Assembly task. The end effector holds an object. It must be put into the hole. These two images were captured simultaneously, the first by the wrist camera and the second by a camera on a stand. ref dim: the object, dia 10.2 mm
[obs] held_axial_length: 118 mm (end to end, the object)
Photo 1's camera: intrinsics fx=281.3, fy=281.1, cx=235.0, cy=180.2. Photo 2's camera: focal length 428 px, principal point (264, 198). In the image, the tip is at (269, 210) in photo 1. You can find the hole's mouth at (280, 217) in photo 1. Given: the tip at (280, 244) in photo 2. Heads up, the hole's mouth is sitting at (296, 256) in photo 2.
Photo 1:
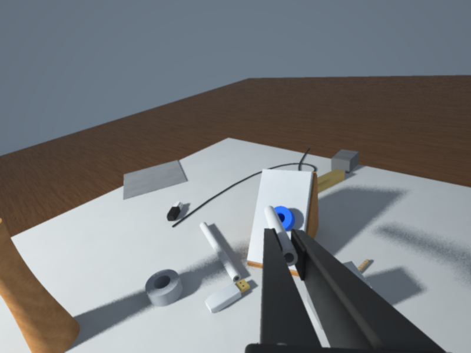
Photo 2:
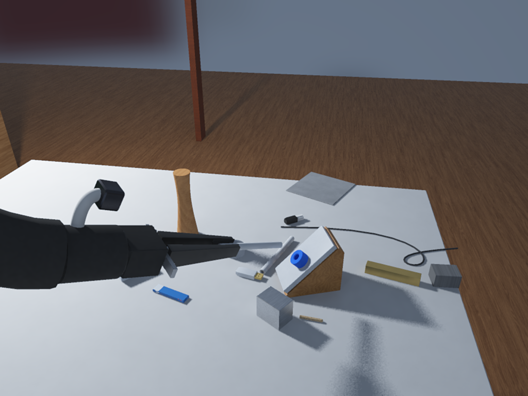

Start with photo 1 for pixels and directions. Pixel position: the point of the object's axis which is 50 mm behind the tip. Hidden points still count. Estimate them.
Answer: (275, 224)
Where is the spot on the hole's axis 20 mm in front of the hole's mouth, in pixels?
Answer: (274, 214)
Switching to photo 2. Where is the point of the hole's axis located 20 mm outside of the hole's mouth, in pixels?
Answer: (287, 250)
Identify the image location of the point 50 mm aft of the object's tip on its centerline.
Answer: (256, 245)
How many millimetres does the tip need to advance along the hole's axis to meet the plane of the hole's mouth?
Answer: 38.1 mm
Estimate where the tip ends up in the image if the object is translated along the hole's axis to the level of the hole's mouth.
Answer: (296, 256)
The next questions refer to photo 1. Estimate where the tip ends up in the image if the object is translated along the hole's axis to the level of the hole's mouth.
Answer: (280, 217)
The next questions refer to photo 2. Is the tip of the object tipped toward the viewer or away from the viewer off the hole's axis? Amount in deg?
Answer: away, 19°
